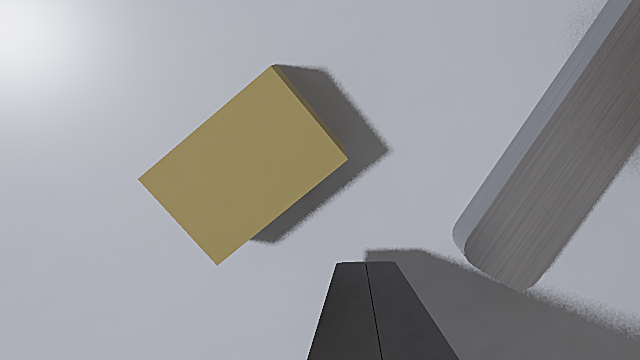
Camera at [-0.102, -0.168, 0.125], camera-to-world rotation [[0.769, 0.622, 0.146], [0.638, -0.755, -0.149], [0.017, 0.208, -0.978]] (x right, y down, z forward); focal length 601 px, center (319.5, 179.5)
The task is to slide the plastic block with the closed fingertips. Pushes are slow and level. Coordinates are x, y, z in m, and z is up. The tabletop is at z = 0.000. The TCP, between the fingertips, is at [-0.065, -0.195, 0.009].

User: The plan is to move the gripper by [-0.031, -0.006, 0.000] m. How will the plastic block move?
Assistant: It slides, and turns clockwise by about 35° (seen from above).
